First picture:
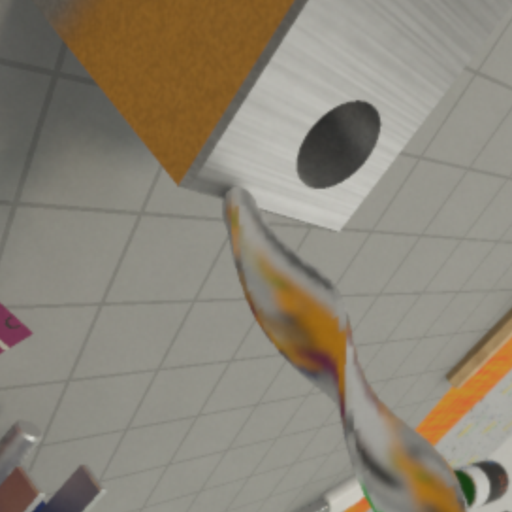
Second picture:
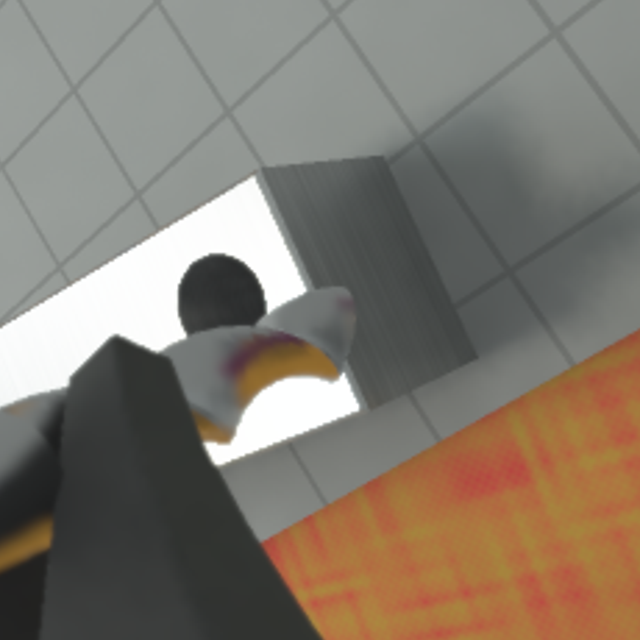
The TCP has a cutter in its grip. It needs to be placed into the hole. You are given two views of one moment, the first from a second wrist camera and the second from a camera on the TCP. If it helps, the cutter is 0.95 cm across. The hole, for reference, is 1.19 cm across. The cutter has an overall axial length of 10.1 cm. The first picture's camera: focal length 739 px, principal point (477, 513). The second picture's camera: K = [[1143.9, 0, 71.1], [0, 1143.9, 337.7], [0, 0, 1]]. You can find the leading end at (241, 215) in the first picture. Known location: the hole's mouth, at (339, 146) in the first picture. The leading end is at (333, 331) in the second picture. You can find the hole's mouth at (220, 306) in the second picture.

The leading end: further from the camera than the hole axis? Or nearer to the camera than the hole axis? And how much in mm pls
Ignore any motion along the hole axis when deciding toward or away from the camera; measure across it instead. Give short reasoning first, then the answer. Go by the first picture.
The first picture: leading end at (241, 215), hole at (339, 146)
The second picture: leading end at (333, 331), hole at (220, 306)
Let g be the gap along the axis, d the offset away from the first picture's camera, and s the offset to the right in the first picture
s ≈ -13.6 mm
In the first picture it looks -2.1 mm out along the axis: 0.83 g + 0.56 d + 0.05 s = -2.1
In the second picture it looks 5.5 mm across the axis (down is positive): -0.99 d - 0.17 s = 5.5
Solving: g = 0.5 mm, d = -3.2 mm
So: nearer, 3.2 mm
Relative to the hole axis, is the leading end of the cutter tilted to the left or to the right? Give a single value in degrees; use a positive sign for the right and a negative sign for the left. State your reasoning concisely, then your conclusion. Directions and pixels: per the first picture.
Leading end at (241, 215)
30 mm back along its center line: (377, 433)
If it were straight, that would be at (401, 416)
The difference has a component of 29.0 px to the left
At about 9.26 px/mm, that's 29.0 / 9.26 = 3.1 mm
Its back end leans asin(3.1 / 30) = 6° that way, so its leading end points to the right
So: +6
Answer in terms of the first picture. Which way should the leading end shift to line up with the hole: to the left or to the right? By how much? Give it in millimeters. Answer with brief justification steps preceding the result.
Leading end at (241, 215), hole at (339, 146)
Gap along the axis ≈ 0.4 mm
Pushed straight in, it lands at (239, 212)
Its miss has a component of 119.4 px to the left
Scale that way ≈ 8.79 px/mm
Offset = 119.4 / 8.79 = 13.6 mm
So: right, 13.6 mm
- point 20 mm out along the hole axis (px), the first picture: (445, 273)
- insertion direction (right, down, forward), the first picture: [-0.62, -0.77, 0.13]
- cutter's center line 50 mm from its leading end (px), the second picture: (61, 458)
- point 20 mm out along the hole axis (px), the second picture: (109, 335)
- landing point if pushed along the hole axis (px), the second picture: (335, 330)
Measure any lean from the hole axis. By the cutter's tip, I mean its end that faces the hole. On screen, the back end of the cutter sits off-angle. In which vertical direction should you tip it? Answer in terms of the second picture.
Up
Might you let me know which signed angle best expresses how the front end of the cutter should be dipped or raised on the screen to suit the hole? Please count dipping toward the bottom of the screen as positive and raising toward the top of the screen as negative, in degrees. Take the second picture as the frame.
+2°
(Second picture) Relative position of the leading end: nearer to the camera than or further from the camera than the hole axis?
nearer
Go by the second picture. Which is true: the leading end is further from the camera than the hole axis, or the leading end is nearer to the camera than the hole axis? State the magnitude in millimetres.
nearer, 12.6 mm
